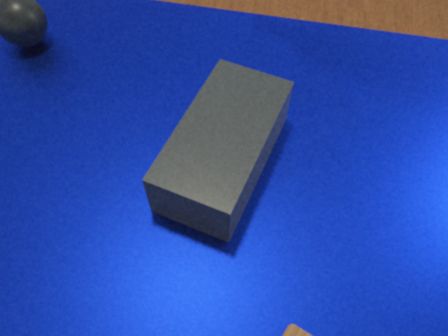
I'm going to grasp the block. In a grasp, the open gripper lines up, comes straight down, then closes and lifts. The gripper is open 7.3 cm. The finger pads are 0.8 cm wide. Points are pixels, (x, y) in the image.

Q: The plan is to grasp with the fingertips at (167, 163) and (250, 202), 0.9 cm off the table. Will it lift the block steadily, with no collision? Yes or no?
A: Yes
